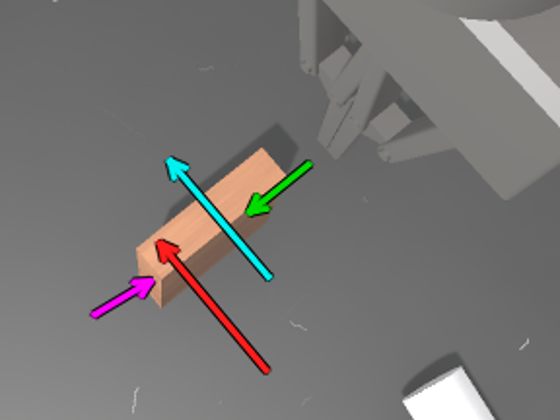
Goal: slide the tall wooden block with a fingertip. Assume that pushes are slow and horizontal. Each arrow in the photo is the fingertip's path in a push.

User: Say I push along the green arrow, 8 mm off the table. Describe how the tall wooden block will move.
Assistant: It slides along with almost no turn.
